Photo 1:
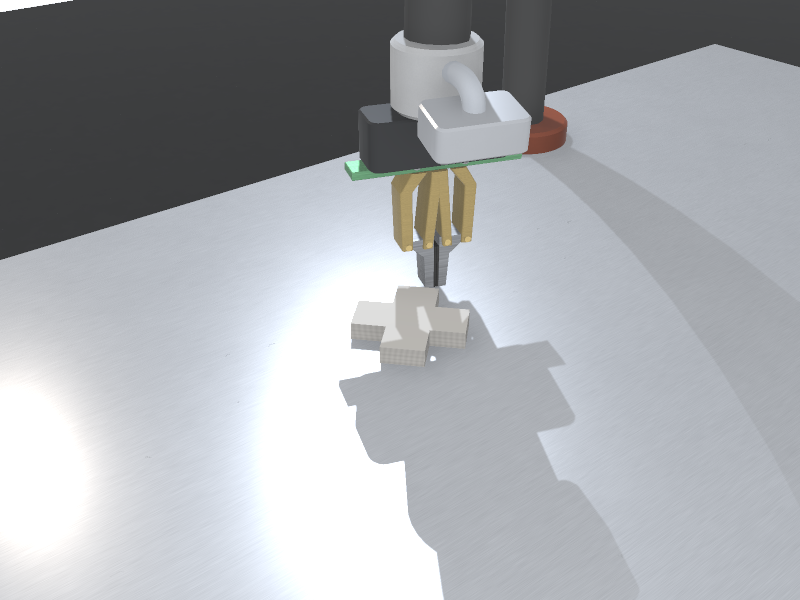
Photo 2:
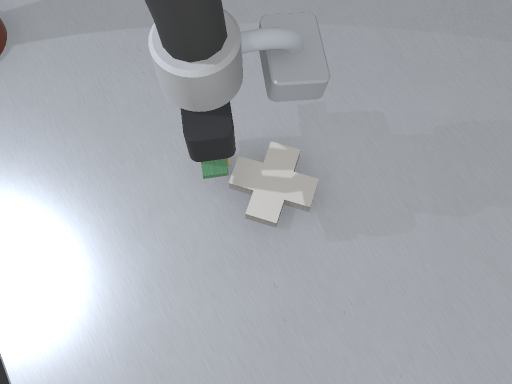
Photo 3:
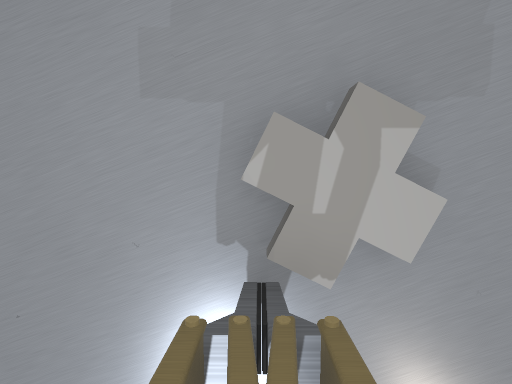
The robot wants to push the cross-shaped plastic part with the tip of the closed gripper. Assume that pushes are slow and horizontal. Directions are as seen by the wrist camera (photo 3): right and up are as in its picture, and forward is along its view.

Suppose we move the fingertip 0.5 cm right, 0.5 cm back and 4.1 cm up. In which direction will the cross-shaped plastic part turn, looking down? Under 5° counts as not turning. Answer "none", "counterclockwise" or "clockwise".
clockwise
